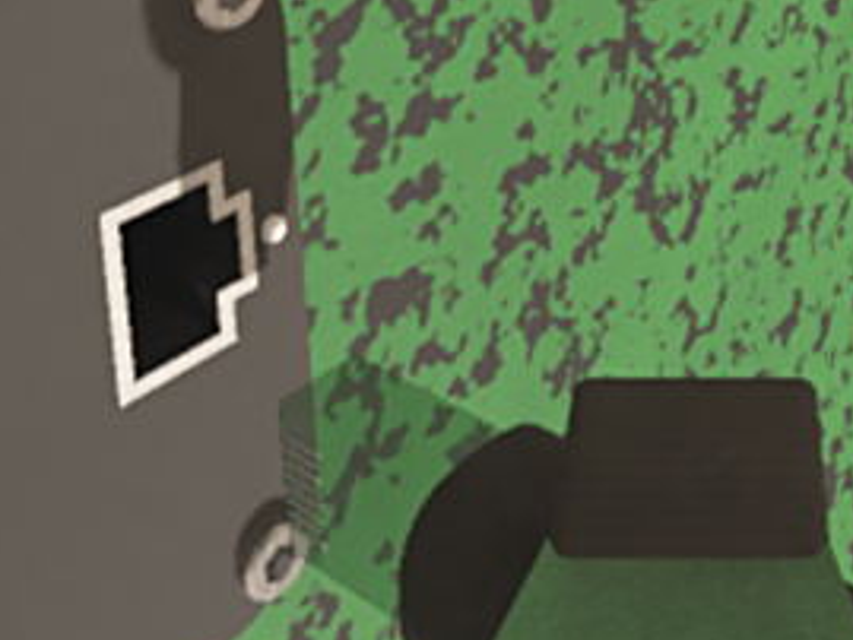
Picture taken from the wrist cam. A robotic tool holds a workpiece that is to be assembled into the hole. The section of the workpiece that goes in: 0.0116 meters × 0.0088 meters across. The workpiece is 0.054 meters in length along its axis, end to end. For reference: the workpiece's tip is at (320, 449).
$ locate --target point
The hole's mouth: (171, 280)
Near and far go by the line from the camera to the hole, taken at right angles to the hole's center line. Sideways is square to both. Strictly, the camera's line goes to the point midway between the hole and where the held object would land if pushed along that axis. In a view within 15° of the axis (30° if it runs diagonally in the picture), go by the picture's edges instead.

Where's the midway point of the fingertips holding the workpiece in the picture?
(696, 609)
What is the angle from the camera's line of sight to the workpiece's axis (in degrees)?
50 degrees
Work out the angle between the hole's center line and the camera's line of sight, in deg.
43 degrees
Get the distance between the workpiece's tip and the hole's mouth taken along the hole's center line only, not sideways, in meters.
0.0117 m
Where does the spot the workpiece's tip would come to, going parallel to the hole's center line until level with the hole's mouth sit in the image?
(213, 389)
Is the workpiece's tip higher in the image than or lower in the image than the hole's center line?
Lower
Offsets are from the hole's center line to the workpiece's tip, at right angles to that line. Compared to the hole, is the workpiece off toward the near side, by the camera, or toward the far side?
Toward the far side, 9.3 mm.
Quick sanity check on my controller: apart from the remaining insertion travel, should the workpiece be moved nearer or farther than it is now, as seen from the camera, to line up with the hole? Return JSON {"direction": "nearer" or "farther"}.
{"direction": "nearer"}
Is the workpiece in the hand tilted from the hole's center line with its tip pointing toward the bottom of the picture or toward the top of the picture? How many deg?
0 degrees
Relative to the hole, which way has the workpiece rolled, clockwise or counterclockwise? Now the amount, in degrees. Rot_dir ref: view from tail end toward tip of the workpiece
0 degrees
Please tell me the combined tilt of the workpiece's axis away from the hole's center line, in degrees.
0 degrees
